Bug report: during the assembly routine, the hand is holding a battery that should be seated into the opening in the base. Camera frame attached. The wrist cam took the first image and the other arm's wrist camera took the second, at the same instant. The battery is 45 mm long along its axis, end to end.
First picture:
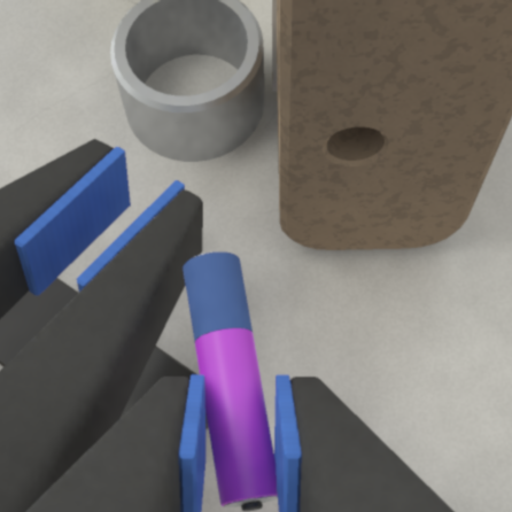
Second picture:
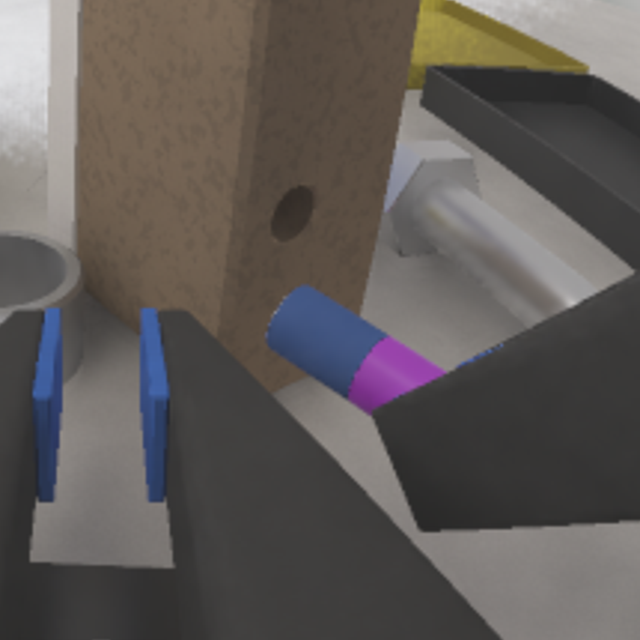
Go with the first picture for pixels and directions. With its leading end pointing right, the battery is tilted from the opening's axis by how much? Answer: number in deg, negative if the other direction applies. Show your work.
Leading end at (211, 262)
30 mm back along its center line: (238, 422)
If it were straight, that would be at (209, 421)
The difference has a component of 27.3 px right
At about 5.79 px/mm, that's 27.3 / 5.79 = 4.7 mm
Its back end leans asin(4.7 / 30) = 9° that way, so its leading end points left
Answer: -9

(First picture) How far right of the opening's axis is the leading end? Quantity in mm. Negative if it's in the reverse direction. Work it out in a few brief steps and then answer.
Leading end at (211, 262), opening at (355, 147)
Gap along the axis ≈ 24.9 mm
Pushed straight in, it lands at (212, 144)
Its miss has a component of 142.9 px left
Scale that way ≈ 5.25 px/mm
Offset = 142.9 / 5.25 = 27.2 mm
Answer: -27.2

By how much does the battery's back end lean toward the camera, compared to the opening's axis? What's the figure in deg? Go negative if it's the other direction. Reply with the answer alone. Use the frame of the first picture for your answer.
-5

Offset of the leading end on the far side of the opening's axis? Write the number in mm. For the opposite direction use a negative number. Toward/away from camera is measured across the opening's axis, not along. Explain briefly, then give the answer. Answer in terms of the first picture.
The first picture: leading end at (211, 262), opening at (355, 147)
The second picture: leading end at (288, 316), opening at (295, 215)
Let g be the gap along the axis, d the offset away from the first picture's camera, and s the offset to the right in the first picture
s ≈ -27.2 mm
In the first picture it looks 17.4 mm out along the axis: 0.82 g + 0.56 d + 0.06 s = 17.4
In the second picture it looks 12.8 mm across the axis (down is positive): 0.83 d - 0.55 s = 12.8
Solving: g = 25.0 mm, d = -2.6 mm
Answer: -2.6
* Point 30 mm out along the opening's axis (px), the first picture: (362, 290)
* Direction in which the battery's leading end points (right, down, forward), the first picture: [-0.16, -0.96, 0.21]
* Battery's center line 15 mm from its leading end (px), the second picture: (373, 371)
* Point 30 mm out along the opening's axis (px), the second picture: (426, 293)
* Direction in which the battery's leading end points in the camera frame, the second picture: [-0.68, -0.51, 0.52]
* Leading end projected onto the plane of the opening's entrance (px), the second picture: (178, 241)
